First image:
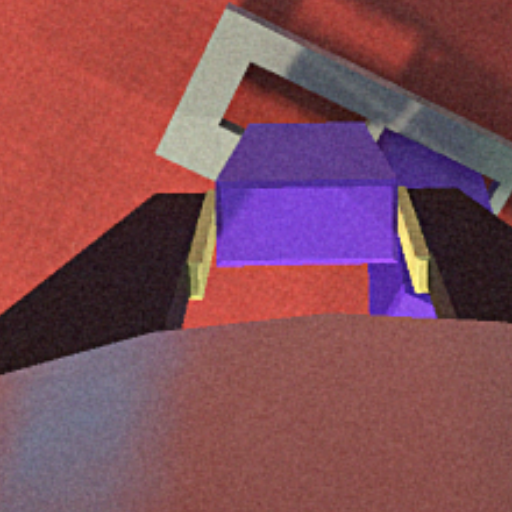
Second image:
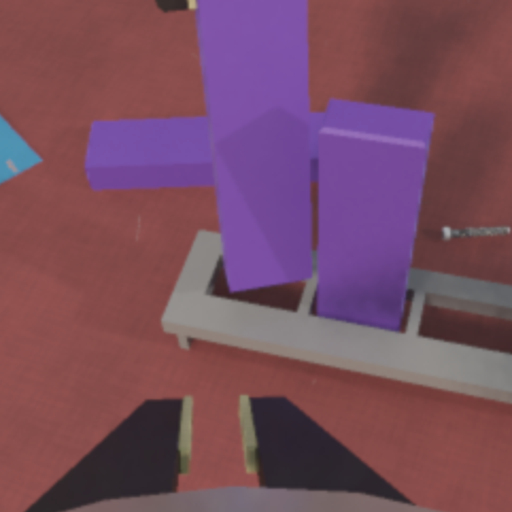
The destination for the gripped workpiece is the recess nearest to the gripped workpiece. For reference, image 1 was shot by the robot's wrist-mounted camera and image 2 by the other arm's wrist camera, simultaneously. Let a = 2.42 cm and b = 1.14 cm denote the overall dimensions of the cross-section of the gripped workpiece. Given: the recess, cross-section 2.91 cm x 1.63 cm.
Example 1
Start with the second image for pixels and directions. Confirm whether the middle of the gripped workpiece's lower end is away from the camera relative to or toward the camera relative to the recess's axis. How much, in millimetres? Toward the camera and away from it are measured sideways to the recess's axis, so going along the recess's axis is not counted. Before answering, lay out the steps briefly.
The second image: tip at (267, 275), recess at (257, 282)
The first image: tip at (307, 149), recess at (295, 122)
Let g be the gap along the axis, d the offset away from the second image's camera, and s the offset to the right in the second image
s ≈ 3.3 mm
In the second image it looks 1.8 mm out along the axis: 0.61 g + 0.79 d - 0.01 s = 1.8
In the first image it looks 5.1 mm out along the axis: 0.32 g - 0.95 d - 0.03 s = 5.1
Solving: g = 7.0 mm, d = -3.1 mm
=> toward, 3.1 mm

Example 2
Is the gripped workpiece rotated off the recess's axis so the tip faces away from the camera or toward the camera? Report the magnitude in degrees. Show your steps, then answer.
If it were straight, the gripped workpiece would be seen about 38° from end-on
It's seen about 52° from end-on
Its back end leans 52 - 38 = 14° away from the camera, so its tip points toward the camera
=> toward, 14°

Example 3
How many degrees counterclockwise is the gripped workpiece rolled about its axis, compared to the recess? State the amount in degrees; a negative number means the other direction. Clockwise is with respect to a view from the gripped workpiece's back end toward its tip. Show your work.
Across its tip, its midline runs from (230, 281) to (304, 269)
Matched to the recess, that would run from (232, 270) to (304, 280)
So it's rolled about 27° counterclockwise
=> 27
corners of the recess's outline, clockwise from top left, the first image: (250, 61), (371, 120), (337, 182), (218, 125)
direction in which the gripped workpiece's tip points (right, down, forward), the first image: [-0.06, -0.08, 0.99]
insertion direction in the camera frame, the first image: [-0.02, -0.31, 0.95]
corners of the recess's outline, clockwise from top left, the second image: (220, 254), (310, 270), (297, 312), (204, 294)
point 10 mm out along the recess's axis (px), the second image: (255, 261)
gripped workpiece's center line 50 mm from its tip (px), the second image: (257, 119)
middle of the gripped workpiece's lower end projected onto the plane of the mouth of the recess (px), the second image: (269, 289)
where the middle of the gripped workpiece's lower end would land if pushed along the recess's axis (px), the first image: (308, 138)
